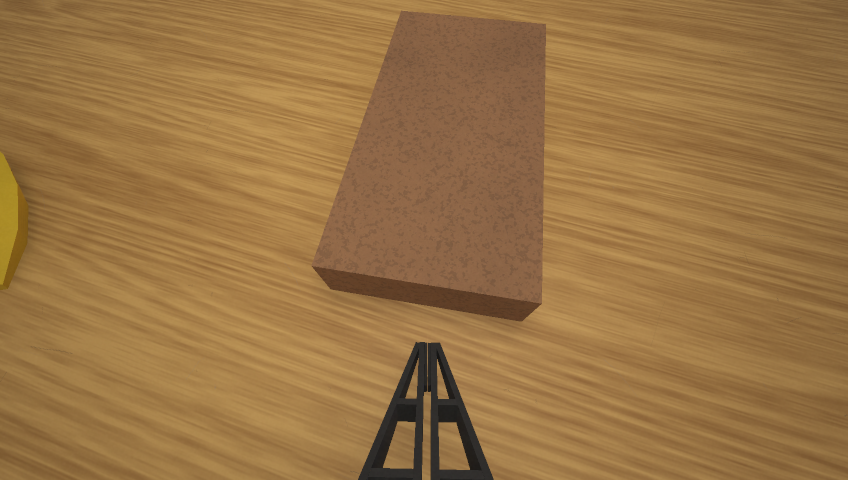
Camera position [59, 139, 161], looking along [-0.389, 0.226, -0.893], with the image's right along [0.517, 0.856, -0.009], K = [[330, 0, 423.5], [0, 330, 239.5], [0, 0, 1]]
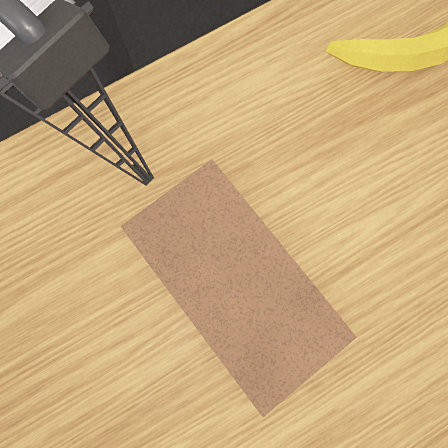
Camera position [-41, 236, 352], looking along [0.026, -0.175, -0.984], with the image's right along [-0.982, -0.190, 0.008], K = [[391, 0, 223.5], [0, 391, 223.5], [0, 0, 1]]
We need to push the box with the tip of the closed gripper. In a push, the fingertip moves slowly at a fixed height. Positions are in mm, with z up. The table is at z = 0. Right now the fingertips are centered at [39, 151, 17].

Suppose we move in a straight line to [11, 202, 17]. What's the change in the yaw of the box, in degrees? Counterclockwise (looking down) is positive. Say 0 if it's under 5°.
9
